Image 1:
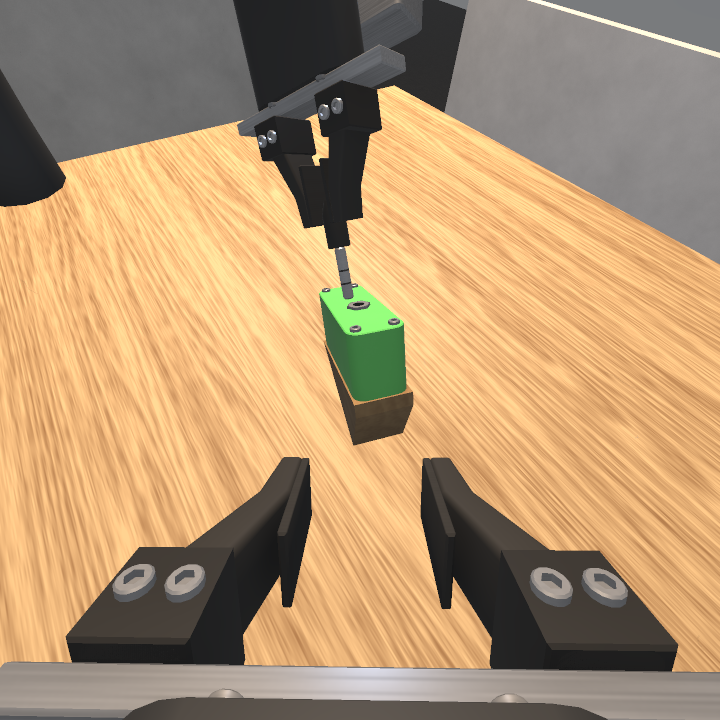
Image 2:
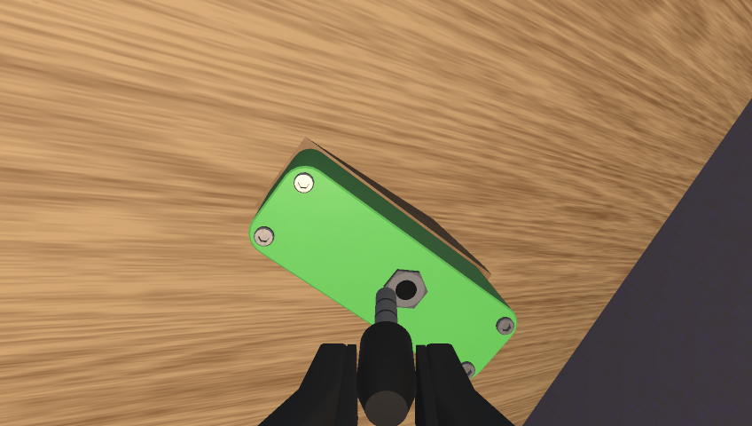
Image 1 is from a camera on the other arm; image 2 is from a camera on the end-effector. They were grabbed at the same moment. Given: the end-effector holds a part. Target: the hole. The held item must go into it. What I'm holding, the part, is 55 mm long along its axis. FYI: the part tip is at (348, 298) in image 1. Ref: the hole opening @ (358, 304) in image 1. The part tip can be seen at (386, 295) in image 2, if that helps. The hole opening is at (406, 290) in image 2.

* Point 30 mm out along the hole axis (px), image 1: (353, 252)
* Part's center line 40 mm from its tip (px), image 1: (336, 228)
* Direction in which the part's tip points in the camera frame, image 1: [0.17, 0.92, 0.35]
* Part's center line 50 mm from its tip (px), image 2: (386, 394)
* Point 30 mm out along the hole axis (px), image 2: (424, 339)
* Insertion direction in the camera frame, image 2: [-0.10, -0.26, 0.96]
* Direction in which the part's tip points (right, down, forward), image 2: [0.02, -0.24, 0.97]
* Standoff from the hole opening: 3 mm
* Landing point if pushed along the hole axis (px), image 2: (384, 291)
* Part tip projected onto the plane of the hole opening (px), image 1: (349, 303)

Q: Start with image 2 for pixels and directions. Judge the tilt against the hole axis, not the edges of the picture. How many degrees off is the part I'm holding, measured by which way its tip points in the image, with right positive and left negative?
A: 6°

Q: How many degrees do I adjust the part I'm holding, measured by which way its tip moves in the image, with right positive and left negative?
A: -6°

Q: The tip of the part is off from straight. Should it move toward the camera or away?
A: toward

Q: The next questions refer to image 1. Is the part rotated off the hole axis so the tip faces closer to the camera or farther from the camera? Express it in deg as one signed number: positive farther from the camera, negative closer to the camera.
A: -6

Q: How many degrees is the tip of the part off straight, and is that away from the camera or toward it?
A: 6°, toward the camera
